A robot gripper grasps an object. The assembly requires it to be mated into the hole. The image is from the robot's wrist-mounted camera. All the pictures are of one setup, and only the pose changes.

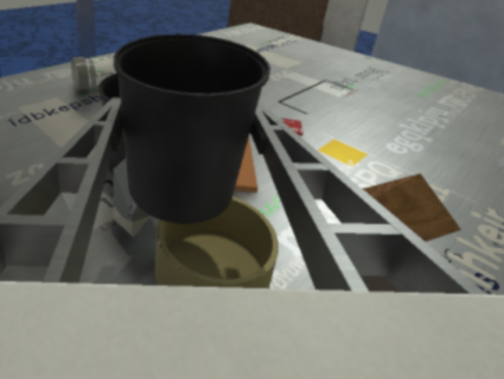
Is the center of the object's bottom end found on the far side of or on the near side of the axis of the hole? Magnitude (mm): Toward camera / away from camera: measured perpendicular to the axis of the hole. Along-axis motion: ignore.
0.8 mm to the far side
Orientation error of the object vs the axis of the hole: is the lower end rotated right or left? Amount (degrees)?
0°
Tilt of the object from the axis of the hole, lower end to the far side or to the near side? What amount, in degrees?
2° to the far side
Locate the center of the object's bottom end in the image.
(180, 184)

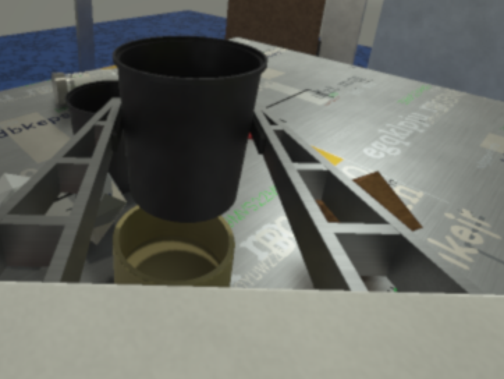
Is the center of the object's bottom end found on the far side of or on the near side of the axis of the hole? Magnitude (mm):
1.5 mm to the far side
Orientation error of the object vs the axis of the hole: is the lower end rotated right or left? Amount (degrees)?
0°
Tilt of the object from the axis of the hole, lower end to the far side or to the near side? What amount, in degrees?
0°
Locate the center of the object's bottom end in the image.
(183, 186)

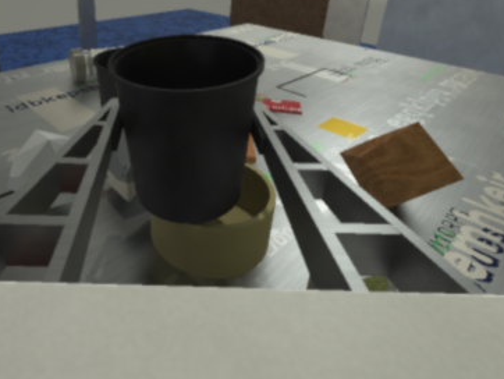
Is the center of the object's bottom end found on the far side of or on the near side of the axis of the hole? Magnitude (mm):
5.5 mm to the near side
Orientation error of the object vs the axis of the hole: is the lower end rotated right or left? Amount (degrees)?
3° right
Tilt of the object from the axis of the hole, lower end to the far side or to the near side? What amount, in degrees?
5° to the far side
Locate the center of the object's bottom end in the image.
(188, 184)

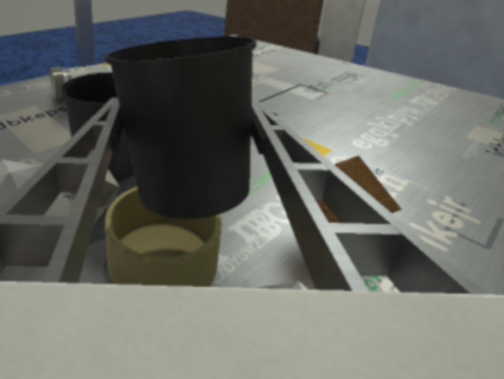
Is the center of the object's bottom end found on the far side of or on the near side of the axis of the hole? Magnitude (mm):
13.0 mm to the near side
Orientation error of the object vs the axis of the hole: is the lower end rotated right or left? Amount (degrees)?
8° right
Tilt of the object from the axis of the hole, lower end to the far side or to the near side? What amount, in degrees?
8° to the near side
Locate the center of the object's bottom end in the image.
(193, 187)

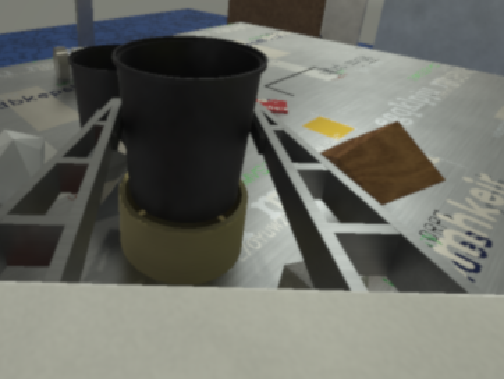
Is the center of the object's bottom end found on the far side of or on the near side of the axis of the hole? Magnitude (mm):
0.0 mm
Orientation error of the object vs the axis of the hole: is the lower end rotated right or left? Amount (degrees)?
0°
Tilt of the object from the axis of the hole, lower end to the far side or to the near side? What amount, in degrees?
0°
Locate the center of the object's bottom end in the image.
(183, 186)

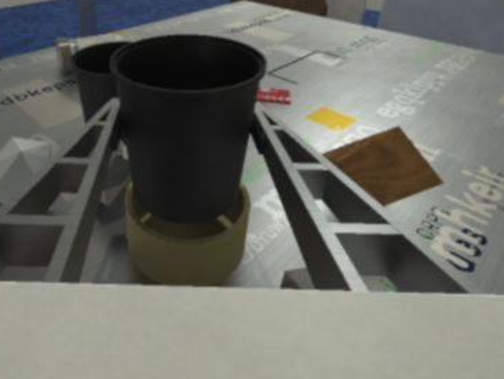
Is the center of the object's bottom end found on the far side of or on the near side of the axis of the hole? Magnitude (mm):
0.2 mm to the near side
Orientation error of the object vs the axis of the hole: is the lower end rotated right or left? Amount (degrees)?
1° right
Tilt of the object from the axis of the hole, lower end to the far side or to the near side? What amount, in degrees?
0°
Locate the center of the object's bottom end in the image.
(185, 184)

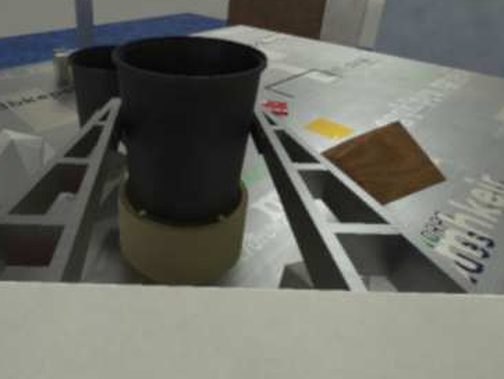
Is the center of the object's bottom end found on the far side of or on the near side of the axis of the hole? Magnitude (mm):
0.4 mm to the far side
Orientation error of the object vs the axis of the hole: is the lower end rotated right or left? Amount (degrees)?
0°
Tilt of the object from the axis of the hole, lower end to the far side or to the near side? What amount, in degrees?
0°
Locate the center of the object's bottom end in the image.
(183, 186)

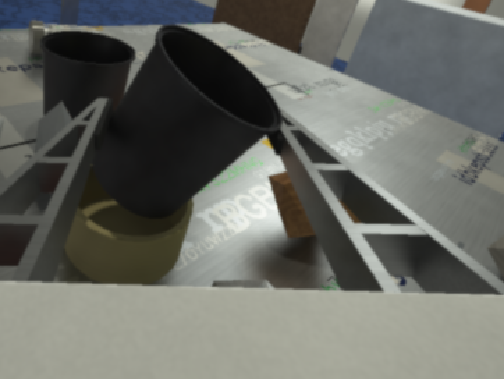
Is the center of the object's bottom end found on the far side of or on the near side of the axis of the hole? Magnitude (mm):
3.0 mm to the far side
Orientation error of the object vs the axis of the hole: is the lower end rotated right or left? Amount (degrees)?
22° left
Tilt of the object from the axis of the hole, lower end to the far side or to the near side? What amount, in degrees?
5° to the far side
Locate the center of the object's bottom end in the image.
(138, 172)
